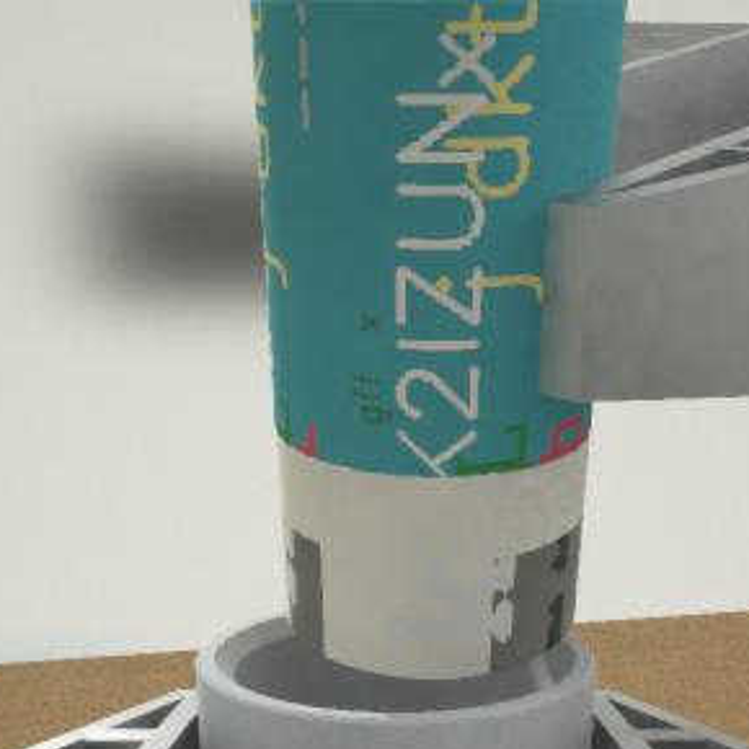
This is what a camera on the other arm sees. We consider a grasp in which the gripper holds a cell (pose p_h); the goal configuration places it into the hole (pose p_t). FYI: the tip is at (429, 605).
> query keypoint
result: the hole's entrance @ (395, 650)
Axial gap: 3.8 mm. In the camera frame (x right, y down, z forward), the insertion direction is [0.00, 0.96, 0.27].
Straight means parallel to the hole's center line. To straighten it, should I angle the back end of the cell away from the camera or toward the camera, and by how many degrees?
Away from the camera, 13.7 degrees
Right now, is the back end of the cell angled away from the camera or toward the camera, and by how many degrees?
Toward the camera, 13.7 degrees
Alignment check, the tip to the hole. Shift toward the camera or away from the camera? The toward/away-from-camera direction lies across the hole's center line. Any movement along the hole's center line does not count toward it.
Toward
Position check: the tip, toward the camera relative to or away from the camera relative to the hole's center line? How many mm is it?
5.5 mm away
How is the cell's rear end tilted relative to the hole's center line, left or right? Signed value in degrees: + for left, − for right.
+0.1
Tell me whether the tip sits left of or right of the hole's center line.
Right
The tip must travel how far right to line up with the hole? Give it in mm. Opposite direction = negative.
-3.9
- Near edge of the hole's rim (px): (392, 705)
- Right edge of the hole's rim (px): (556, 651)
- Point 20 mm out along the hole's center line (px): (395, 470)
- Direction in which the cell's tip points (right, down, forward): [0.00, 0.87, 0.49]
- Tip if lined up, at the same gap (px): (395, 617)
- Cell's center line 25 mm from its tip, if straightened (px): (432, 383)
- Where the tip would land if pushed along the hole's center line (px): (429, 636)
